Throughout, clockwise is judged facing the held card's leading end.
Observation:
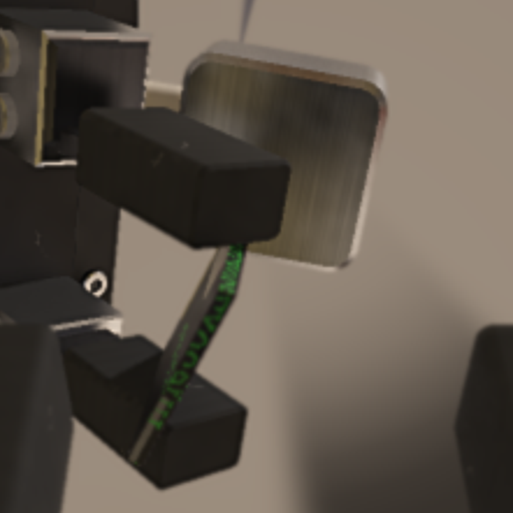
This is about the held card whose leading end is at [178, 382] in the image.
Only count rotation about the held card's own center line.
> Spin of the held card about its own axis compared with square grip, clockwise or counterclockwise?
Clockwise

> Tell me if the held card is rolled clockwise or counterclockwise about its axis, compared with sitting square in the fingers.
Clockwise
